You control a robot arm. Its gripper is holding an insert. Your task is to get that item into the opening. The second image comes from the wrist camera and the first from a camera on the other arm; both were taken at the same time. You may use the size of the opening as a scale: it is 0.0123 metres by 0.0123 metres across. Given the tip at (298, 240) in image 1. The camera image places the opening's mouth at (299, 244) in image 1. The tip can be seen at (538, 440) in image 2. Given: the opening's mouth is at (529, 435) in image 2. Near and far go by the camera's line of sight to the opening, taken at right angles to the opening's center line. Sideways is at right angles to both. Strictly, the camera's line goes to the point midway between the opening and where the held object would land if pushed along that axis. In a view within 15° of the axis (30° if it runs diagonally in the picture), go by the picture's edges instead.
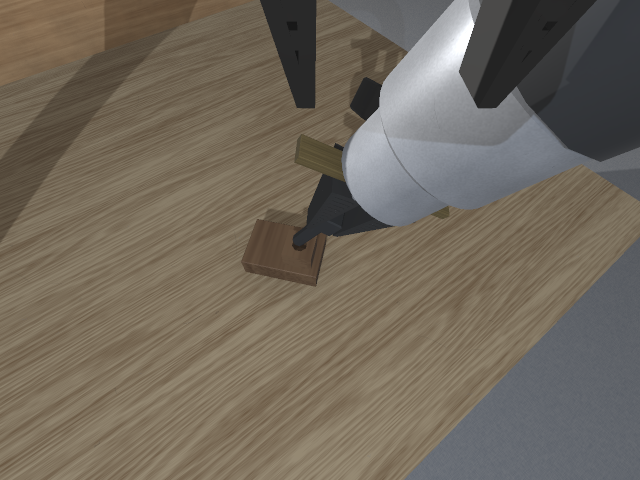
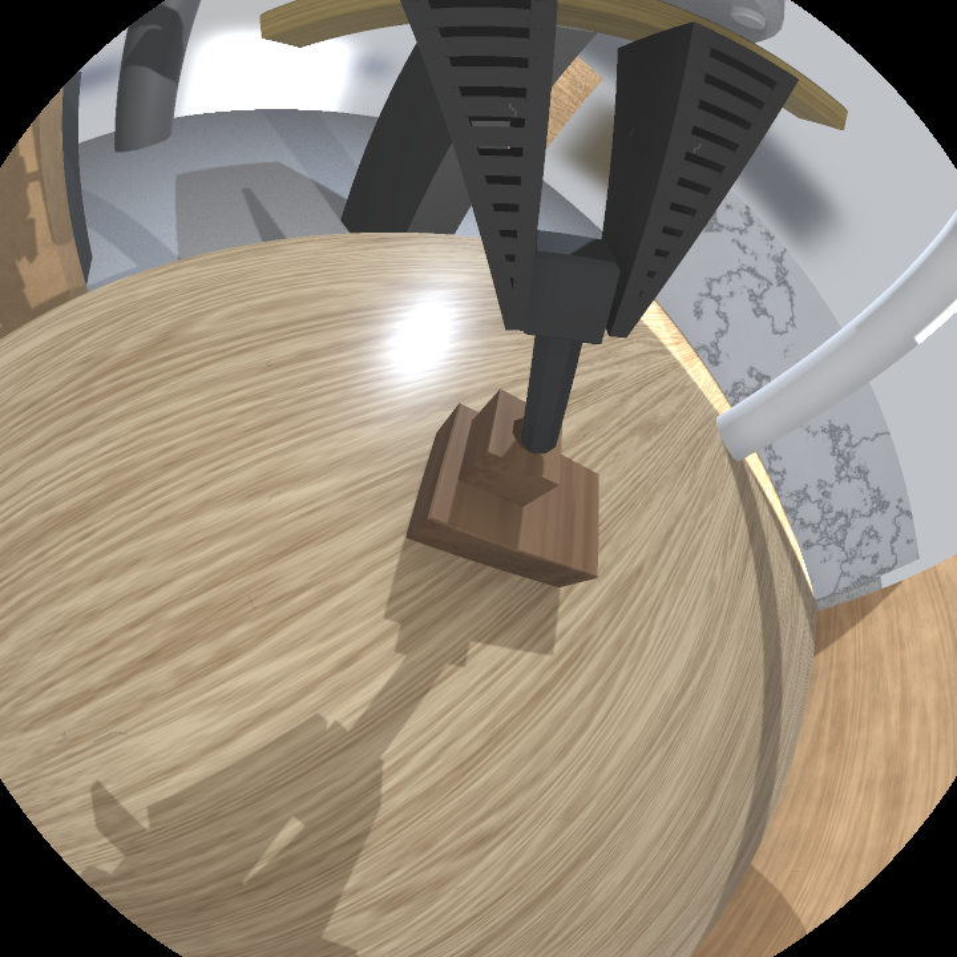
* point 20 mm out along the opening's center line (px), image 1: (298, 232)
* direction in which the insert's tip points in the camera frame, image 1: [-0.46, 0.31, 0.84]
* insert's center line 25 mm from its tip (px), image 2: (550, 377)
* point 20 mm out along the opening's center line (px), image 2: (570, 400)
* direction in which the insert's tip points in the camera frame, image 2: [0.00, 0.56, 0.83]
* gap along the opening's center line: 0.2 cm
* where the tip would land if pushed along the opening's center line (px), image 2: (533, 444)
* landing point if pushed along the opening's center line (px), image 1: (298, 241)

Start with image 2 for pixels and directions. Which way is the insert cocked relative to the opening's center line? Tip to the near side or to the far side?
far side

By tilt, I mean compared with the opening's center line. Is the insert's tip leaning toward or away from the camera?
It's leaning away from the camera.

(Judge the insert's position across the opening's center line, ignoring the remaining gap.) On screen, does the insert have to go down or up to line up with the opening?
Up

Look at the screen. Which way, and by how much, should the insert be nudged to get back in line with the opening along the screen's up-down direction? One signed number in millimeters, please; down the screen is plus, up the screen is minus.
-3 mm

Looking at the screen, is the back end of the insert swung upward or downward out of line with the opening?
upward

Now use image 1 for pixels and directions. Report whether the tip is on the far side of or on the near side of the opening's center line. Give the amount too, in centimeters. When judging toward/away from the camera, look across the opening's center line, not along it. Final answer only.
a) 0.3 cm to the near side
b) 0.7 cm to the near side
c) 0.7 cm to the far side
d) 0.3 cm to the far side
d

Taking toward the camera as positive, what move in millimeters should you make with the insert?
3 mm
